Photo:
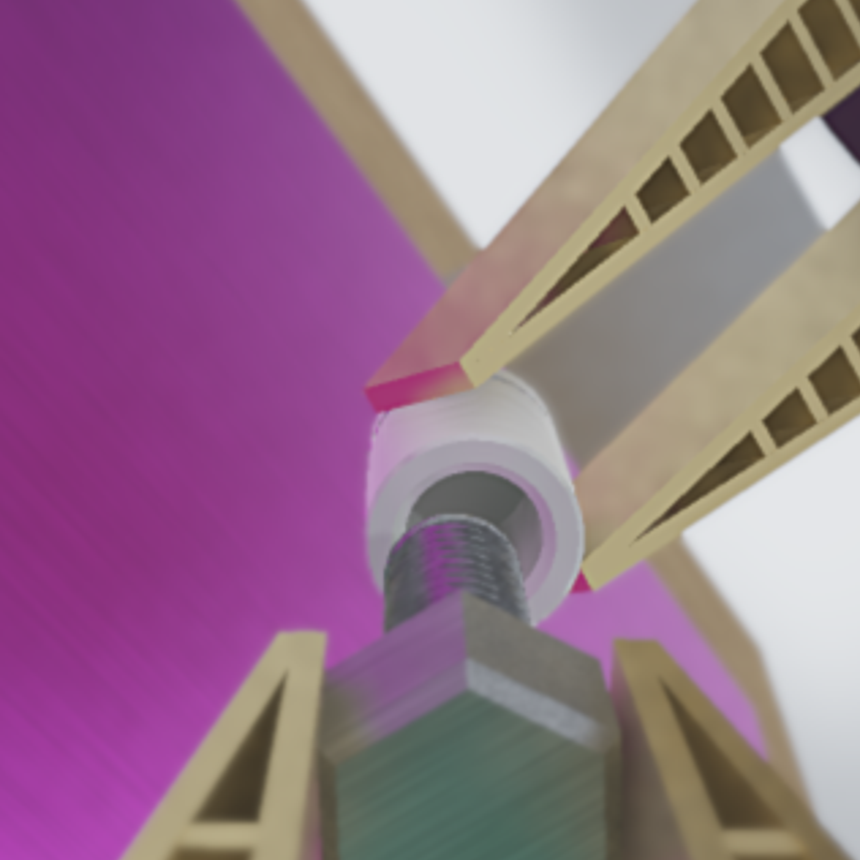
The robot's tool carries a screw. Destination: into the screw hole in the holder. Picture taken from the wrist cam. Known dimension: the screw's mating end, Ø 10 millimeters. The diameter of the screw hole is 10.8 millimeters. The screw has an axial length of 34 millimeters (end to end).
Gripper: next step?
Shift the screw 1.8 mm right and 1.1 mm away from the camera. Then push it straight in.
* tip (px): (453, 576)
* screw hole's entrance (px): (474, 541)
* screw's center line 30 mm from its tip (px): (469, 790)
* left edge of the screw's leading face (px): (385, 583)
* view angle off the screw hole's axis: 20°
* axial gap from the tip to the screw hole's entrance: 9.6 mm
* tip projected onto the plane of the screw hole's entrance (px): (449, 531)
